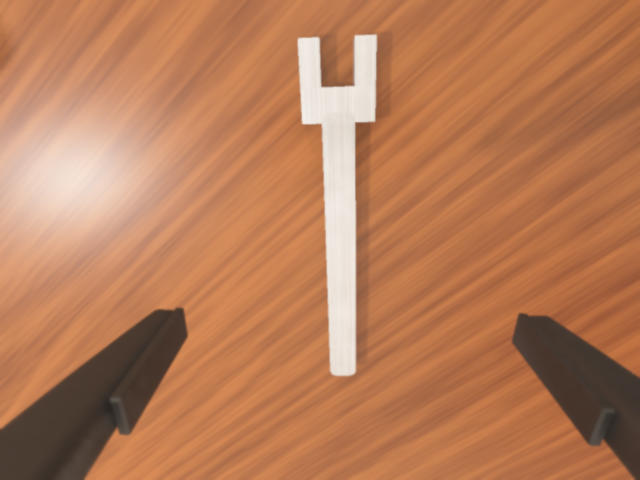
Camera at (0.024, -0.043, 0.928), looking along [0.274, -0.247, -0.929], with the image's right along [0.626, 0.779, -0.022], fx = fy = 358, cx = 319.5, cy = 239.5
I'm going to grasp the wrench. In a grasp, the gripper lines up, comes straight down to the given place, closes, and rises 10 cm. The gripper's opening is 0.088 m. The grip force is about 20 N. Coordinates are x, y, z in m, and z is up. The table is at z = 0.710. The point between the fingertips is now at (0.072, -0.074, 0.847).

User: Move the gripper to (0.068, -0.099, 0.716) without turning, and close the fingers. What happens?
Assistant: It's held firmly, and lifts cleanly.

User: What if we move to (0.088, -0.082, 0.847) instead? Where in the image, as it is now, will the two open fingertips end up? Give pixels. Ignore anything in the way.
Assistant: (207, 372) and (514, 378)

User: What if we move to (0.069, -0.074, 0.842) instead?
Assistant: (185, 305) and (501, 310)
